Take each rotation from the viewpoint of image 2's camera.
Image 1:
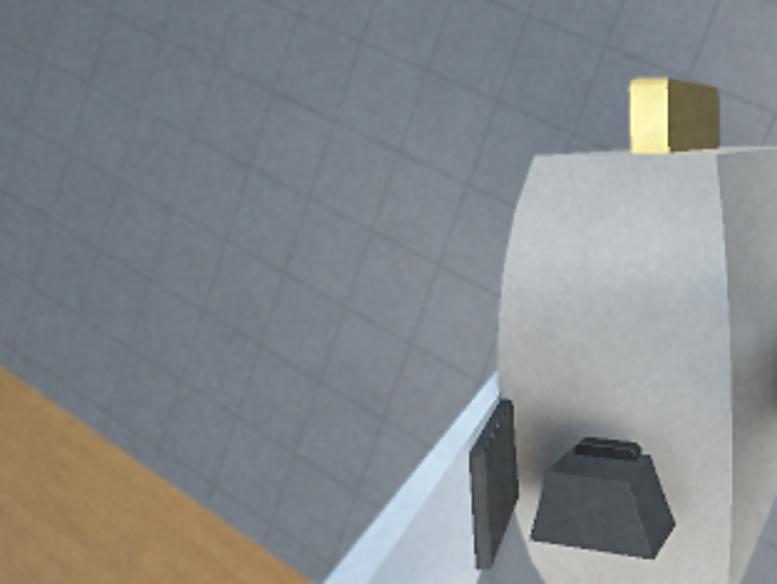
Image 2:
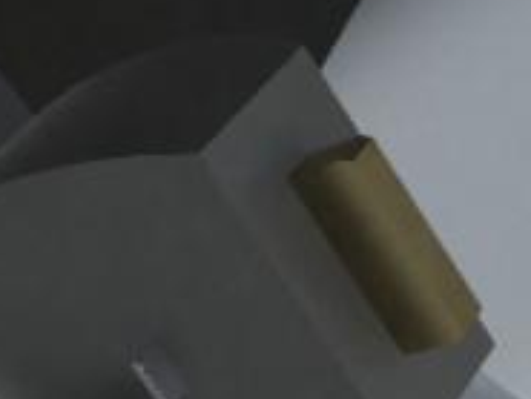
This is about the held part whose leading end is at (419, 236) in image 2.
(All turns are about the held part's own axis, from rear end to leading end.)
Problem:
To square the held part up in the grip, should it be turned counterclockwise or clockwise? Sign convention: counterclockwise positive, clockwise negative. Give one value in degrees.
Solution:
20
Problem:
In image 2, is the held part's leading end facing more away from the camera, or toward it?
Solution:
toward
